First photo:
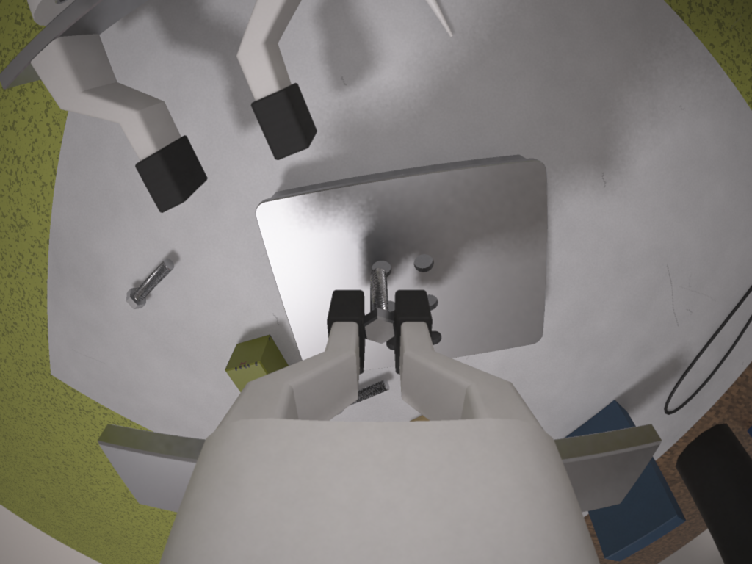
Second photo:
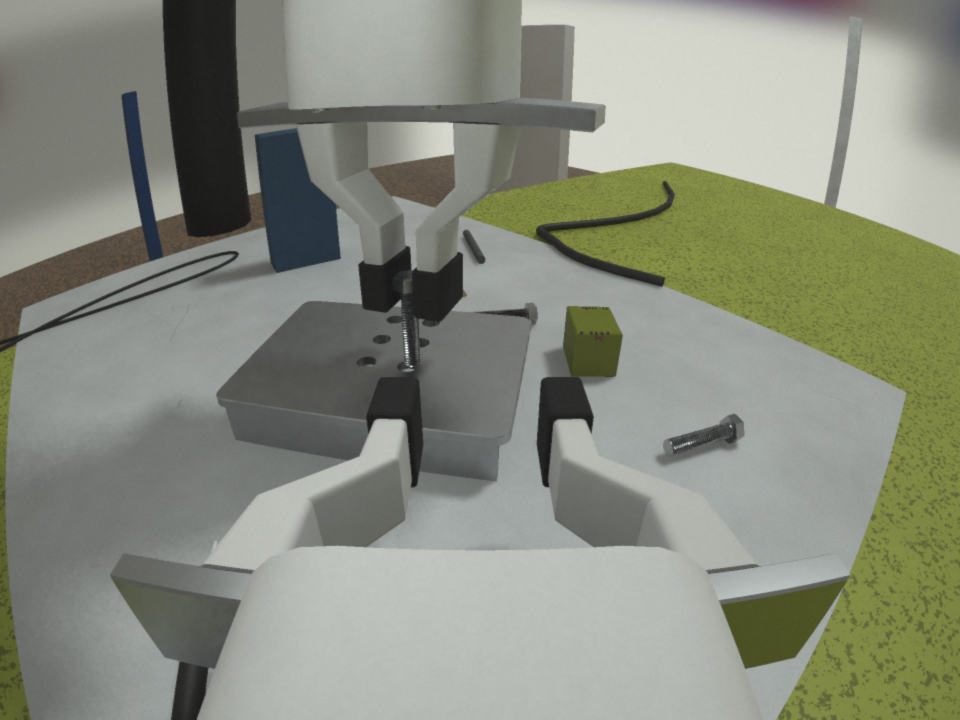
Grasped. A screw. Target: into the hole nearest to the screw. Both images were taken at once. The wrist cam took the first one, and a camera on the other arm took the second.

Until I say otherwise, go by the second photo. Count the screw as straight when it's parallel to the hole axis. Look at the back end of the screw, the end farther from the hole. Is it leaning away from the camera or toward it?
Away

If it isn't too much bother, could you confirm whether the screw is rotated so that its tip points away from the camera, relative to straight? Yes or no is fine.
No

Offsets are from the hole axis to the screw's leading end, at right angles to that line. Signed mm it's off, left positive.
-1.8 mm

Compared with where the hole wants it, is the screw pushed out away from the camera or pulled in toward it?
Pushed out

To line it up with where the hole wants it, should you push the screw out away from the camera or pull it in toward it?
Pull in
